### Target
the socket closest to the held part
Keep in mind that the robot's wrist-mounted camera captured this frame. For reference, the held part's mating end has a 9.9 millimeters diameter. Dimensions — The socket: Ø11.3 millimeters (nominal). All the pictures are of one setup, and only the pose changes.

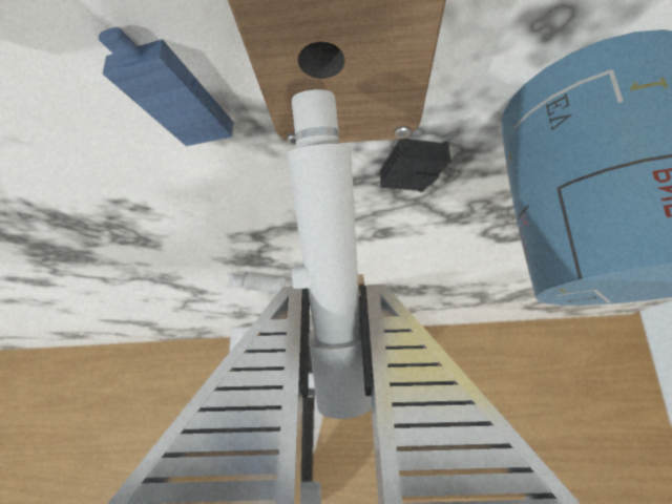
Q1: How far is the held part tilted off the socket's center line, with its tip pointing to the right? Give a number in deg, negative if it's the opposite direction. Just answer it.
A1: -5.4
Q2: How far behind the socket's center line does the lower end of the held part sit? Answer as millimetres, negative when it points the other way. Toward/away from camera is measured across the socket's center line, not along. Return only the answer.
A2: 0
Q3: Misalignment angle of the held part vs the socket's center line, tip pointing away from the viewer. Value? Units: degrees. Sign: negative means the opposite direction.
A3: -22.8
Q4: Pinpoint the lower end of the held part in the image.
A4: [313, 97]
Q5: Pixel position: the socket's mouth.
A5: [321, 61]

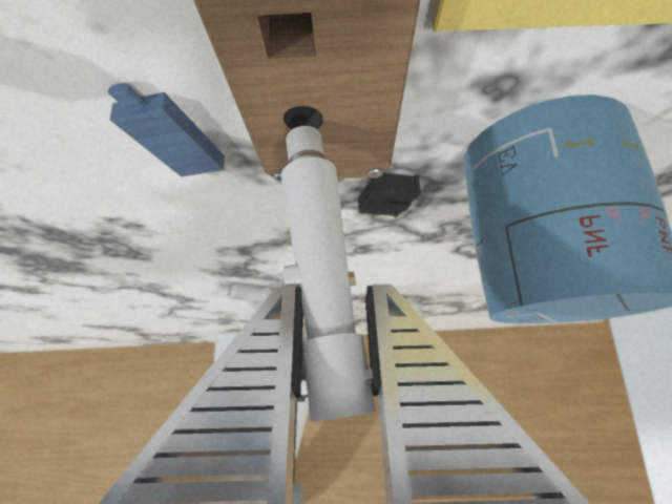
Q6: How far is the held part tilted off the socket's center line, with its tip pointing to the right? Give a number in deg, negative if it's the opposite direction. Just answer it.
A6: -6.7
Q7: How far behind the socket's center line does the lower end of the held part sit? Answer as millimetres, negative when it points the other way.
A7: 3
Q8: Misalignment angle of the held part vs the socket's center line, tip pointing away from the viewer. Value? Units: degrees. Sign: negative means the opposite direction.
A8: 3.4
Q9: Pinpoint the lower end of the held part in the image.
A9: [303, 137]
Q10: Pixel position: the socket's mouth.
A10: [303, 119]

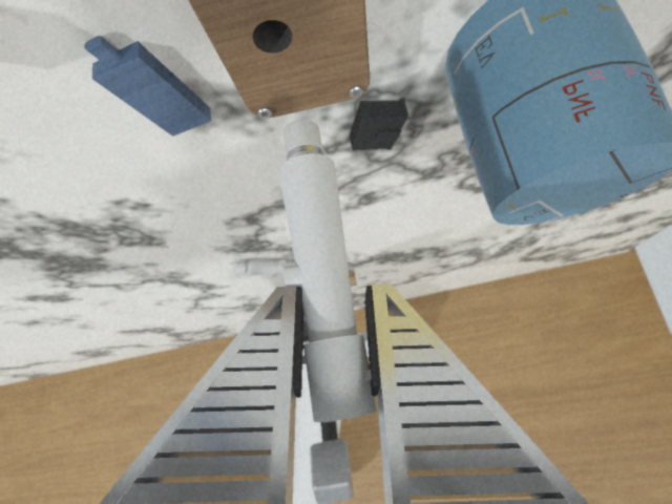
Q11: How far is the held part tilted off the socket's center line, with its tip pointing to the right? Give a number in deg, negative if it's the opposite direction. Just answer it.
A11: 0.2
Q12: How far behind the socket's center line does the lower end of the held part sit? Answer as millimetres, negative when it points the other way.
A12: 5
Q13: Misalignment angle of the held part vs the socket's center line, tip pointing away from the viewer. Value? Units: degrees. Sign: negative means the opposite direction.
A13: 0.0
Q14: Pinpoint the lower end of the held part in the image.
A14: [301, 130]
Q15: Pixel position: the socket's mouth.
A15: [272, 37]

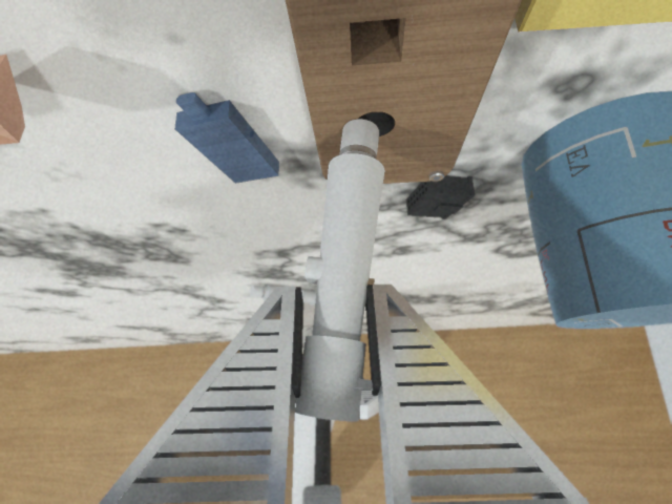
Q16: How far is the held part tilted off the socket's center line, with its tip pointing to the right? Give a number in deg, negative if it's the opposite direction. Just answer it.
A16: 8.4
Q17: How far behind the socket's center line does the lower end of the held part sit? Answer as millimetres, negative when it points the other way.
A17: 1
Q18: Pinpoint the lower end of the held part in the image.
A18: [361, 130]
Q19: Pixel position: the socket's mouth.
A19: [374, 125]

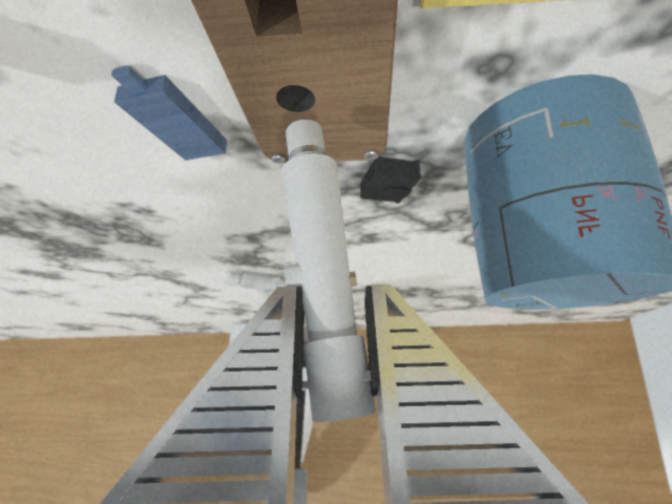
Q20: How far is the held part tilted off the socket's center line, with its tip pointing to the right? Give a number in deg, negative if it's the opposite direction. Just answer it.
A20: -8.5
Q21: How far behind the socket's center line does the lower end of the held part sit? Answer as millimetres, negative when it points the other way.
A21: -1
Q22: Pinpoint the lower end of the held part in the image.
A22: [303, 130]
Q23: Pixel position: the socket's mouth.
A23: [295, 99]

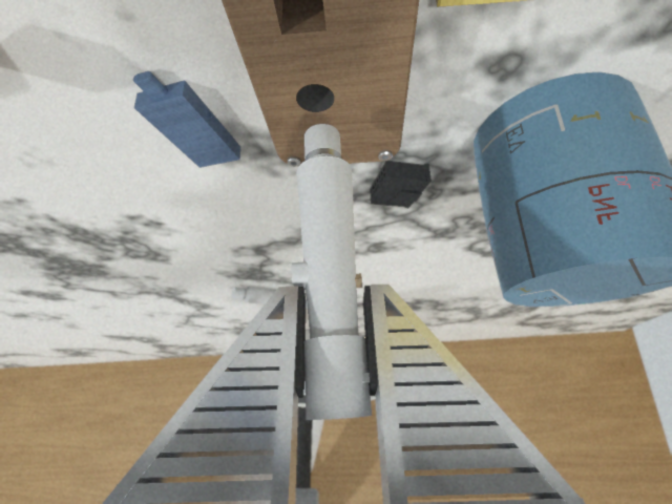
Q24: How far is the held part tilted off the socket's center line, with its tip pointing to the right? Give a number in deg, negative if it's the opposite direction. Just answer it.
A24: -2.2
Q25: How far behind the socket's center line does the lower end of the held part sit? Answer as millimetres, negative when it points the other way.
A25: 0
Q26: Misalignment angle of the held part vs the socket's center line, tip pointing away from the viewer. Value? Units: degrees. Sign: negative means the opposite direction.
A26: -0.3
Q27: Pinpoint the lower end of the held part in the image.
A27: [322, 135]
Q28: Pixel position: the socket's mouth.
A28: [315, 98]

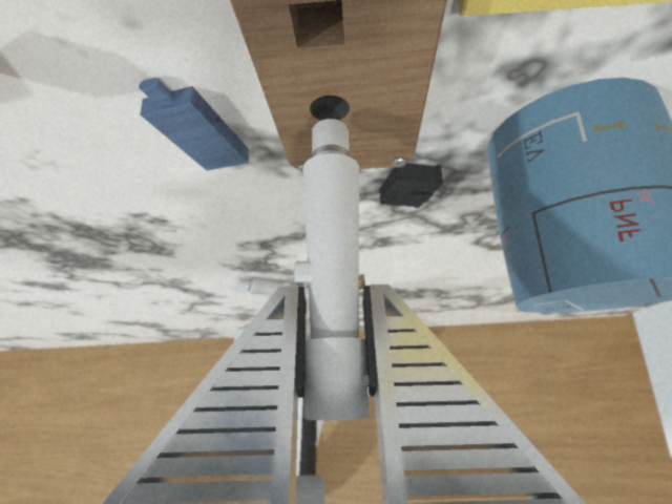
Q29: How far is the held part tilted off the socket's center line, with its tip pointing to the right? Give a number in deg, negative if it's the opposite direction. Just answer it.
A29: 0.0
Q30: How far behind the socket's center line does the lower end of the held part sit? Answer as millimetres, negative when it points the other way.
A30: 0
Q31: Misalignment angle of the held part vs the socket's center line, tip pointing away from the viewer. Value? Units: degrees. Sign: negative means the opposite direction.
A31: 0.0
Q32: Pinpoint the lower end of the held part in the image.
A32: [330, 130]
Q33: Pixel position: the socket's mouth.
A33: [329, 109]

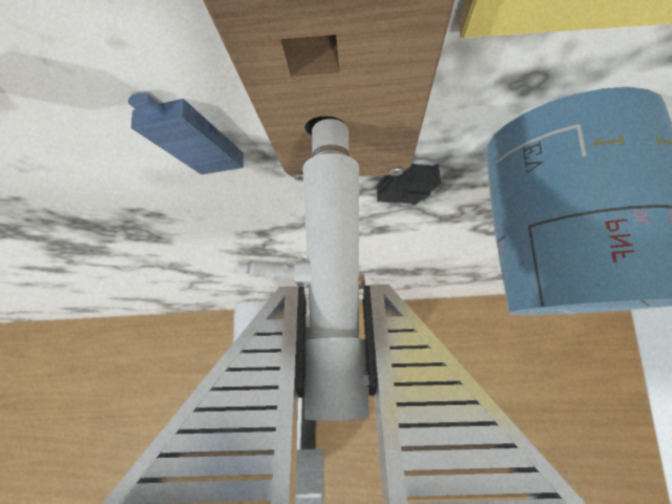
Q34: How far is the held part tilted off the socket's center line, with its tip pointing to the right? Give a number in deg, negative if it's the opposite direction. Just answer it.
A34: 0.4
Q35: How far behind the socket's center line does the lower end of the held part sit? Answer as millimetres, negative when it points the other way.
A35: 0
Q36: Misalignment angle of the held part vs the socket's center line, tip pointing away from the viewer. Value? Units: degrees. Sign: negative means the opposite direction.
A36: 5.3
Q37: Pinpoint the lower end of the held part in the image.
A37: [330, 130]
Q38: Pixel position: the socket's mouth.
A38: [325, 127]
